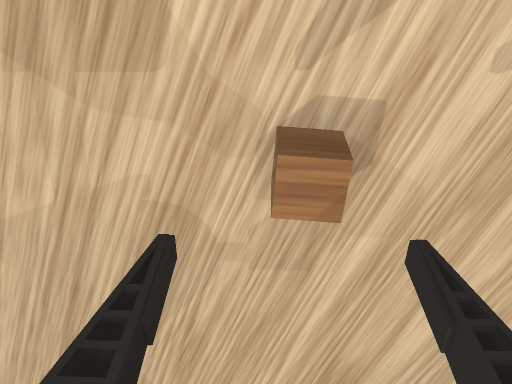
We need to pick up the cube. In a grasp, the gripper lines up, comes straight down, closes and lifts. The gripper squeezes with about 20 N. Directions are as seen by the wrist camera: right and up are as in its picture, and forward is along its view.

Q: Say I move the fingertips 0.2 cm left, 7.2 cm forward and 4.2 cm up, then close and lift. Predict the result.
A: It's held firmly, and lifts cleanly.

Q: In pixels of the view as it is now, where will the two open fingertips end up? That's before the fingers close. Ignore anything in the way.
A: (197, 150) and (356, 153)

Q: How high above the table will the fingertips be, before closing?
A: 0.9 cm

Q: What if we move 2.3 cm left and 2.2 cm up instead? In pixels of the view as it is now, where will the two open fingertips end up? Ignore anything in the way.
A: (112, 186) and (342, 190)

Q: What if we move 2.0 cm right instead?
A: (230, 246) and (460, 251)

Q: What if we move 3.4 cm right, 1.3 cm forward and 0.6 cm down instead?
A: (268, 257) and (482, 262)
